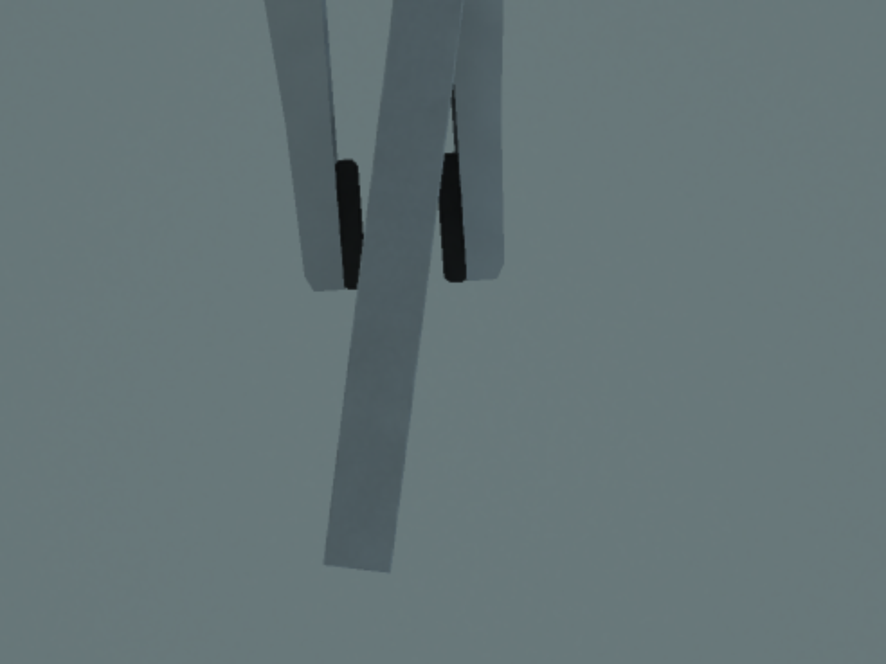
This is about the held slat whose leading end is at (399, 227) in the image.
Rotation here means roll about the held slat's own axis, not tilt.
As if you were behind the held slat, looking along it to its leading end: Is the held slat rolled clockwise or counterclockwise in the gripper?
Counterclockwise

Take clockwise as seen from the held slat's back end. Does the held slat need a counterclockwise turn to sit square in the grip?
No

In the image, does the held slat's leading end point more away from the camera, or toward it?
Toward
